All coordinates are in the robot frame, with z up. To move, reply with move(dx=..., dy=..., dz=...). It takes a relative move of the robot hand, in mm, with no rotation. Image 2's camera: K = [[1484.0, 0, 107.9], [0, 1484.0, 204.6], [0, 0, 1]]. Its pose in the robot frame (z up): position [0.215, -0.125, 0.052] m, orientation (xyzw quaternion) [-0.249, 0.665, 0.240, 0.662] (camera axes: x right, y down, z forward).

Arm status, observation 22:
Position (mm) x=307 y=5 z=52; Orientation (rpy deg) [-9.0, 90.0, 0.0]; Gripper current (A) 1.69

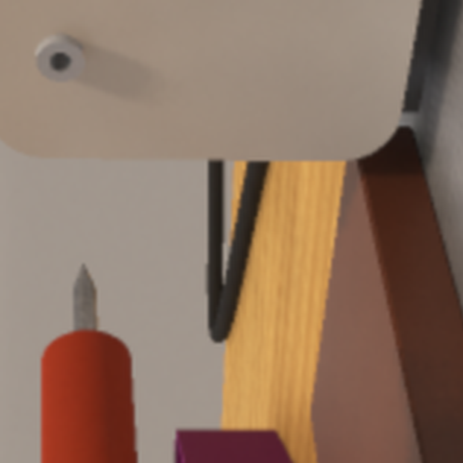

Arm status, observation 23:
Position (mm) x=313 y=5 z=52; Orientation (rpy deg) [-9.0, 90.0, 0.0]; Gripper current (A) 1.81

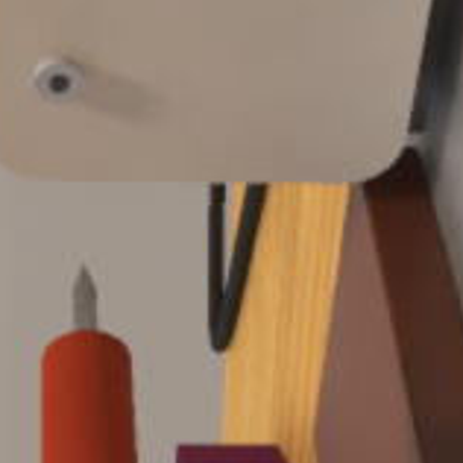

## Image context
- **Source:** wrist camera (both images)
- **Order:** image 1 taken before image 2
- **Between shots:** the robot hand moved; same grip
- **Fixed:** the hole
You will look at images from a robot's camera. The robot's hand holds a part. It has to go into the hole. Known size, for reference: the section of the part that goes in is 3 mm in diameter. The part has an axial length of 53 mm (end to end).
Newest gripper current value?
1.81 A
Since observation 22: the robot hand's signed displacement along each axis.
x=6 y=0 z=0
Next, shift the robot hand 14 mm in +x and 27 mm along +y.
move(dx=14, dy=27, dz=0)
